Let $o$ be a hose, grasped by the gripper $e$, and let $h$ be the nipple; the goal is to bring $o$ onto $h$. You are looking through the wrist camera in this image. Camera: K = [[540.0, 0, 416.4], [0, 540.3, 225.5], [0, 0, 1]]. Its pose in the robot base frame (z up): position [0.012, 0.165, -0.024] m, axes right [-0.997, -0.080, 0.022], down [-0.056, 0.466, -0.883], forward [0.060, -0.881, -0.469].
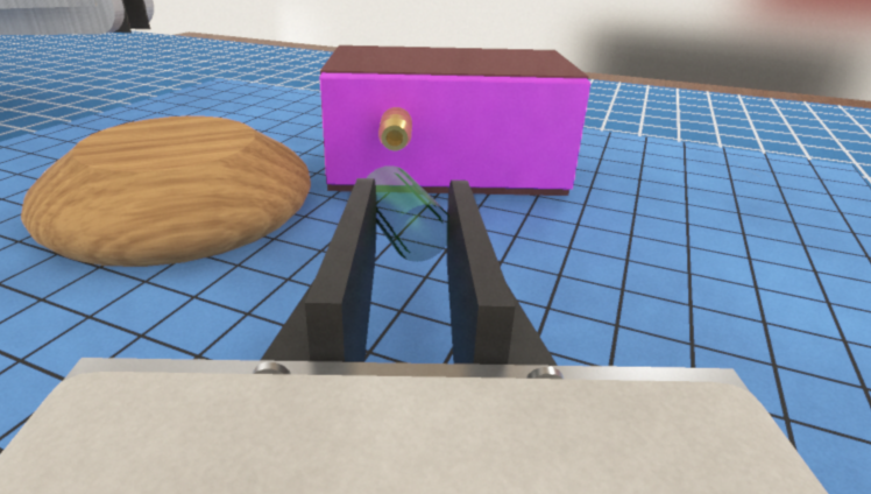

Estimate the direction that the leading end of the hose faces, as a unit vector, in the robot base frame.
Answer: [0.44, -0.90, -0.02]
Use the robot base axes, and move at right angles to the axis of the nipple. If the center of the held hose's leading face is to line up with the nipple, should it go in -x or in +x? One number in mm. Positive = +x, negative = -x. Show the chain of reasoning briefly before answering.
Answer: Move right ≈ 0.5 mm, along [-0.99, -0.08, -0.11]
Move away from the camera ≈ -4.5 mm, along [0.11, 0.01, -0.99]
x: 0.5 × -0.99 + -4.5 × 0.11 = -1.0 mm
Answer: -1.0
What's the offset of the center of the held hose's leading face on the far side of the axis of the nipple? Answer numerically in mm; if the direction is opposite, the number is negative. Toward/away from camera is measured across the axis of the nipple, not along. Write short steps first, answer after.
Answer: Leading end at (386, 191), nipple at (394, 138)
Gap along the axis ≈ 30.6 mm
Pushed straight on, it lands at (391, 151)
Its miss has a component of 13.5 px away from the camera
Scale that way ≈ 3.02 px/mm
Offset = 13.5 / 3.02 = 4.5 mm
Answer: 4.5
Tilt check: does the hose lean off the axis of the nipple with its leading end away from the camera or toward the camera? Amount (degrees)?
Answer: Away, 4°
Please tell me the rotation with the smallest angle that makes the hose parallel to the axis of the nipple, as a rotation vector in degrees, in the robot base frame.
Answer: [-1, 0, -21]
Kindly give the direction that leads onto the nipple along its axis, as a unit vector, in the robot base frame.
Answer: [0.08, -1.00, 0.00]
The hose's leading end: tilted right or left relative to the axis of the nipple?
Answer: Left
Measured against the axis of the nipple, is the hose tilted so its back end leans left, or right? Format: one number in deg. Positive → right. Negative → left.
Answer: 21
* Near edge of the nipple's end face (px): (396, 125)
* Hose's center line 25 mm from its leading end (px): (421, 231)
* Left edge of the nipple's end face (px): (381, 136)
